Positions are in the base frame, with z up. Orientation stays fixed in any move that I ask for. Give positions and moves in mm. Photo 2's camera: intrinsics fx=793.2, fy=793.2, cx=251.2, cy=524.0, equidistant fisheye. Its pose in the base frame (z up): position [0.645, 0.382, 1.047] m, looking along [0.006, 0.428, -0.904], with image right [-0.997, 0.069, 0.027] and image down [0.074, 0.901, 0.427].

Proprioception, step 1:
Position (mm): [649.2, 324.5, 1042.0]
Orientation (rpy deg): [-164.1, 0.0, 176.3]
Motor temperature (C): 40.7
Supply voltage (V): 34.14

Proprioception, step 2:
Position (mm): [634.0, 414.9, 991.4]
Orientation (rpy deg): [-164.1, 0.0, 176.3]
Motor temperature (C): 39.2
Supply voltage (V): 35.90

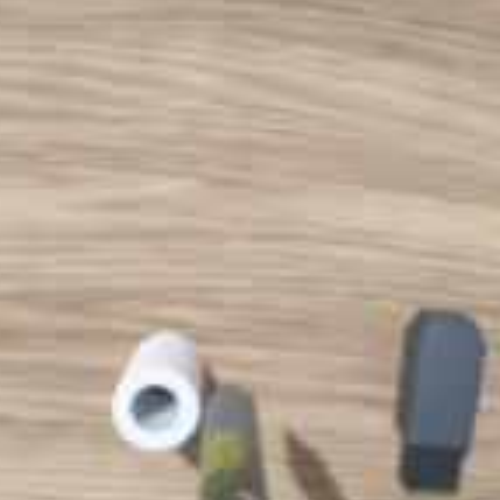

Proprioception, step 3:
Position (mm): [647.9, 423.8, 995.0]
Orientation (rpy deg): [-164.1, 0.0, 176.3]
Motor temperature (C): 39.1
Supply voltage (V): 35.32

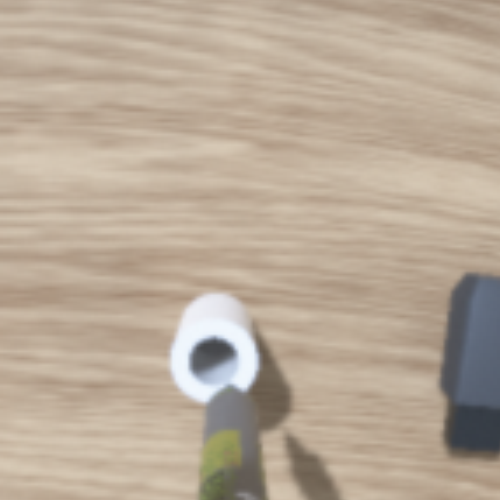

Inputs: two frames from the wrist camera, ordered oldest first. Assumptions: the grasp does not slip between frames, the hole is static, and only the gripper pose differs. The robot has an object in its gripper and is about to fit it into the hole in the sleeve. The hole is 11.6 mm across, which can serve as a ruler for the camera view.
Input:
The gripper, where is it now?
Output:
[647.9, 423.8, 995.0]

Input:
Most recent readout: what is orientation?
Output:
[-164.1, 0.0, 176.3]

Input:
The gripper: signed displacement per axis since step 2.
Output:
[13.9, 8.9, 3.6]
